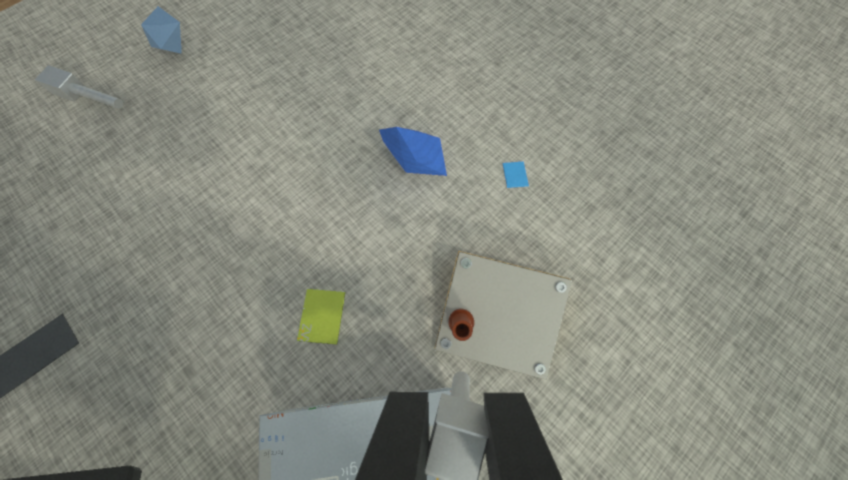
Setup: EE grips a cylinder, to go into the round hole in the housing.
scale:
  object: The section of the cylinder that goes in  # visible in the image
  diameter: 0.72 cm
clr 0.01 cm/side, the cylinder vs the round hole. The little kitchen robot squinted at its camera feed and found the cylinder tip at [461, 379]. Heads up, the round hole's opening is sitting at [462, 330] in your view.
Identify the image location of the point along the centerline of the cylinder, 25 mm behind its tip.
[459, 403]
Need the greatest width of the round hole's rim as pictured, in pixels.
14
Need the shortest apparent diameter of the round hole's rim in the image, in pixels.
14
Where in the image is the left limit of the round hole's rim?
[455, 330]
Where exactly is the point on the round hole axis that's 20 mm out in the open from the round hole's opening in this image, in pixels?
[463, 340]
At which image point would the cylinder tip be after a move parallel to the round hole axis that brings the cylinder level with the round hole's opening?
[459, 351]
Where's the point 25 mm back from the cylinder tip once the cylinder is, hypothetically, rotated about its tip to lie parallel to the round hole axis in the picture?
[462, 405]
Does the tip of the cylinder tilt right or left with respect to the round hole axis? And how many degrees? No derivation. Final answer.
3 degrees right
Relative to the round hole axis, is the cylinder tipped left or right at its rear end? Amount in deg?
3 degrees left
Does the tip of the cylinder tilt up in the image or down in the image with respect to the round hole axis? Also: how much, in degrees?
1 degree down
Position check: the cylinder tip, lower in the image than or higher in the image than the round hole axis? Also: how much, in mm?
10.9 mm lower
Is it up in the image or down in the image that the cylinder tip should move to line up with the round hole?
up
